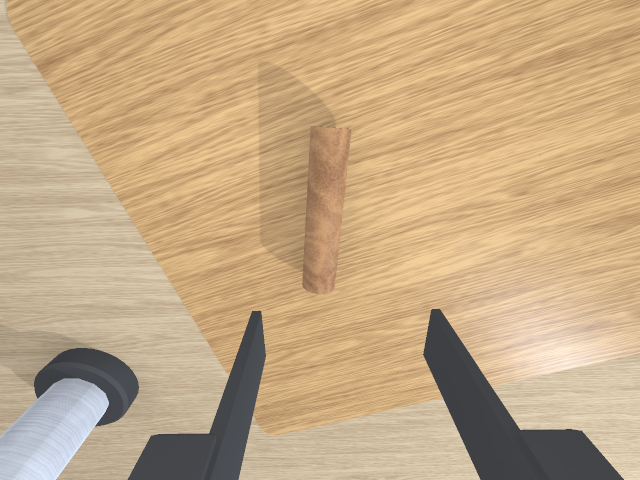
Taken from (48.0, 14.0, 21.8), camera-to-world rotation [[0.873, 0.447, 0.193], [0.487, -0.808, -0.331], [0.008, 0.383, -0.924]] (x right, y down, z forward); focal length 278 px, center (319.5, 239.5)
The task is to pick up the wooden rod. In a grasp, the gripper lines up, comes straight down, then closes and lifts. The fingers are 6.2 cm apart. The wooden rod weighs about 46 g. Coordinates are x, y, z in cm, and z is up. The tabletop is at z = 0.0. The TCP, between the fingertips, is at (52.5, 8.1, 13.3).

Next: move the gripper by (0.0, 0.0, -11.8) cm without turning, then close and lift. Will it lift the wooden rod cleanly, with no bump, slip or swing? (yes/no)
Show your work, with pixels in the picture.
Open fingertips: (291, 228) and (371, 227)
Their height above the table: 1.5 cm
Way in: clear.
The fingers overlap it by 1.3 cm from their tips.
Width at the pads: 2.6 cm
Once gripped, the pads press on it about 10° from head-on.
Weight: about 46 g
Center of mass: (324, 214), 1.0 cm horizontally from the middle of where it's gripped
The pads can hold that.
Answer: yes
